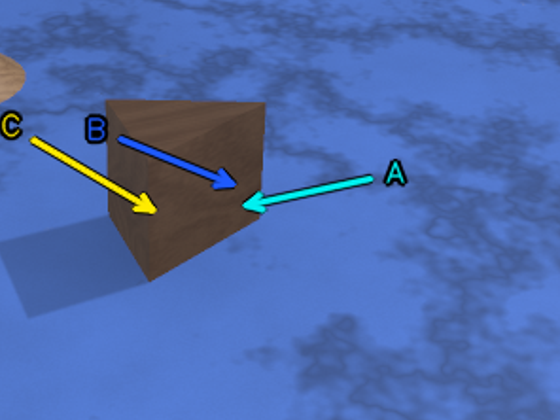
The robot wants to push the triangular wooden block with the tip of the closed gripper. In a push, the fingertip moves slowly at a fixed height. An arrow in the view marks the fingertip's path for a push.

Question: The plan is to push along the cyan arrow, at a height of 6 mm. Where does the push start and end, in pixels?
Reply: From [370, 178] to [246, 205]

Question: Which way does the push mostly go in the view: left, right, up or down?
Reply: left

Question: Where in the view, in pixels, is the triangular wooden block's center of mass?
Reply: [173, 180]

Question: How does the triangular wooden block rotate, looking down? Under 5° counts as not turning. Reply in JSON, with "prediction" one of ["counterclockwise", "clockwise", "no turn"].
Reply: {"prediction": "no turn"}
